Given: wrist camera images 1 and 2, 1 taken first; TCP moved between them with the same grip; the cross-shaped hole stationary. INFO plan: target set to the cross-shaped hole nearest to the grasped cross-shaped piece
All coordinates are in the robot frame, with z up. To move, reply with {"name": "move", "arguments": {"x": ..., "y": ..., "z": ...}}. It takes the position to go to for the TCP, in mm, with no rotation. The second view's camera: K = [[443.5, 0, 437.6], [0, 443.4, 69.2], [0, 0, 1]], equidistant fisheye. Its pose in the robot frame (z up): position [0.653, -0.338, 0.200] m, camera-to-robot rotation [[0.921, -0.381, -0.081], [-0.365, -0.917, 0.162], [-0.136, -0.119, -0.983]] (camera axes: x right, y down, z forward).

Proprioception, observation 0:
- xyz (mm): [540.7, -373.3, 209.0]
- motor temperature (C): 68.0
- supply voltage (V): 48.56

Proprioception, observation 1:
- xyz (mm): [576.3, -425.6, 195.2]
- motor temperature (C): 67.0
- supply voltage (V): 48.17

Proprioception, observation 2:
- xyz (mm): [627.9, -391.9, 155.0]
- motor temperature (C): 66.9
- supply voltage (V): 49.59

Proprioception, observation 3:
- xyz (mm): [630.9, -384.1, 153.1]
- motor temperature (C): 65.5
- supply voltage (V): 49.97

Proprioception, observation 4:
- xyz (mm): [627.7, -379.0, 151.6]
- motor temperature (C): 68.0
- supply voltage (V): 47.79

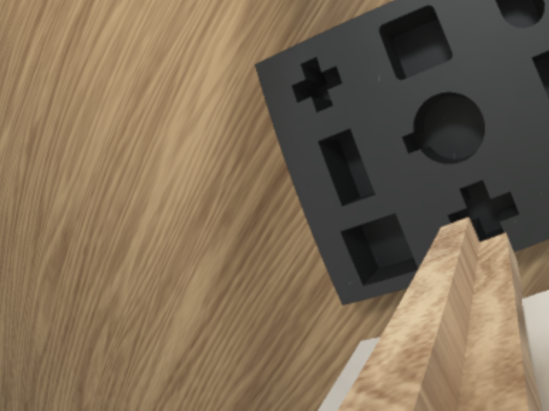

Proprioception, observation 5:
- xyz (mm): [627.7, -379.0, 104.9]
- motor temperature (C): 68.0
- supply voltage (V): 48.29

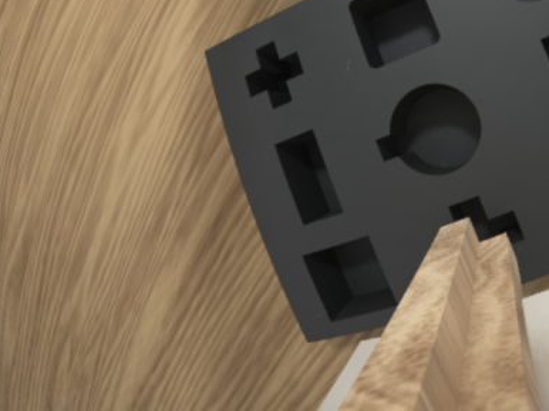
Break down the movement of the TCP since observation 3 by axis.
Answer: [-3.2, 5.1, -48.2]

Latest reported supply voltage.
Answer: 48.29 V

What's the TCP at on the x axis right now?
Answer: 627.7 mm
